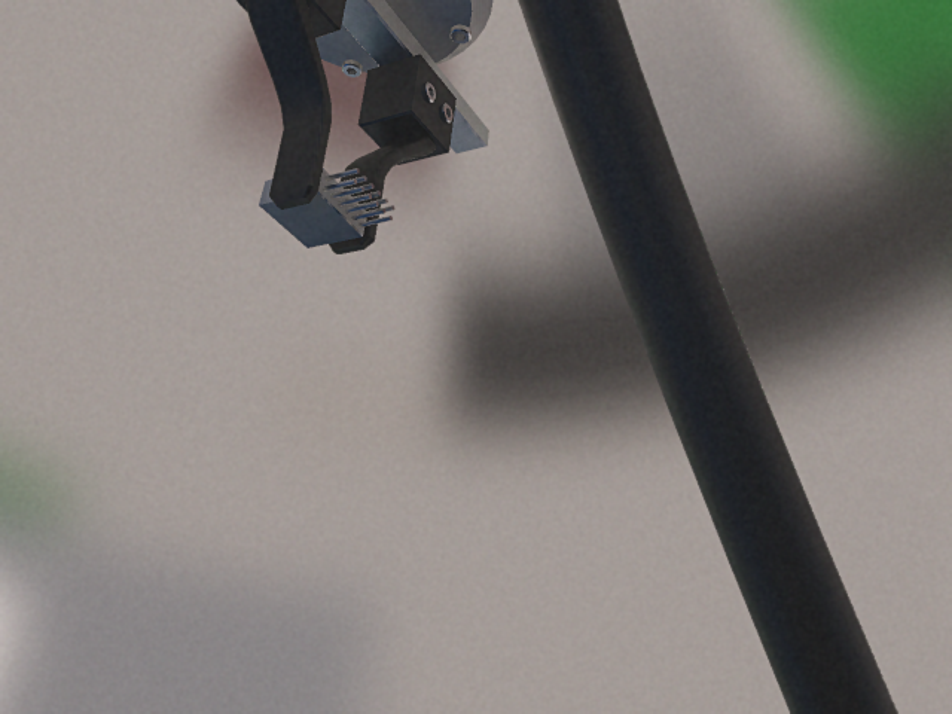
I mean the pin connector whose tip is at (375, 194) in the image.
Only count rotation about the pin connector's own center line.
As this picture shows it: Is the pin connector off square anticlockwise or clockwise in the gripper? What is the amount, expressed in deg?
clockwise, 3 deg
